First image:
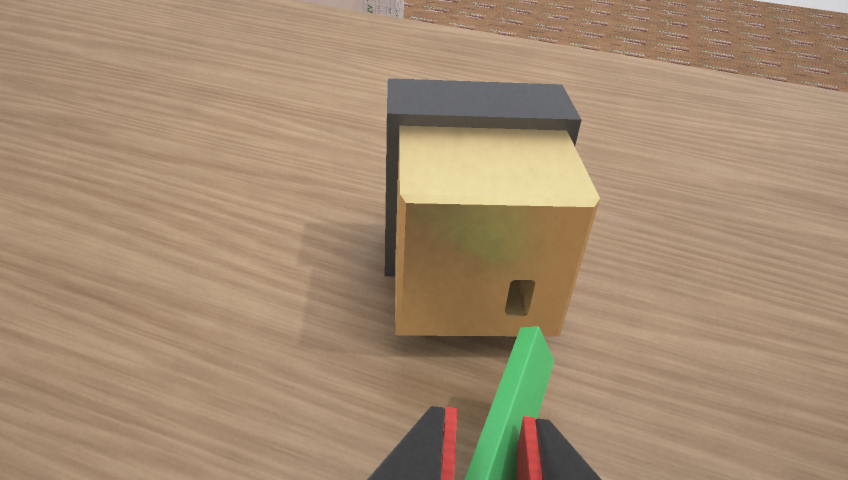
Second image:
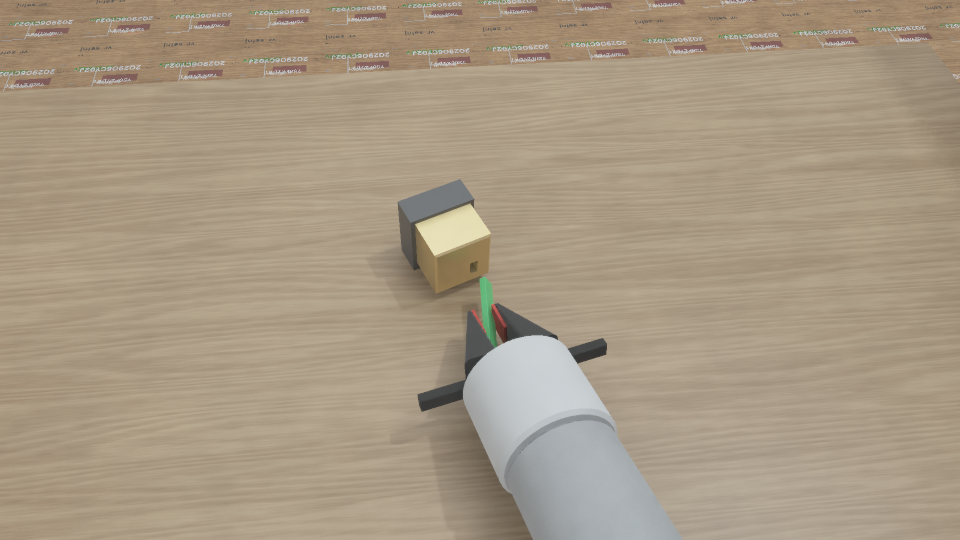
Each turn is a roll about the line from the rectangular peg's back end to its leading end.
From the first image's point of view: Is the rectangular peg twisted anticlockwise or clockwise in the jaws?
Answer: Anticlockwise

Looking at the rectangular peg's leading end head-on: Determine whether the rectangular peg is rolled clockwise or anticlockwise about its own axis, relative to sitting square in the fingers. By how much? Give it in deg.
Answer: Clockwise, 30.0°

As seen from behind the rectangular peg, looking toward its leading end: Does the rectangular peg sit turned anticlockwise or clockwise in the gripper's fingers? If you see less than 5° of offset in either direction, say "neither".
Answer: Anticlockwise

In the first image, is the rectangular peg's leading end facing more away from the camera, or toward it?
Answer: Away
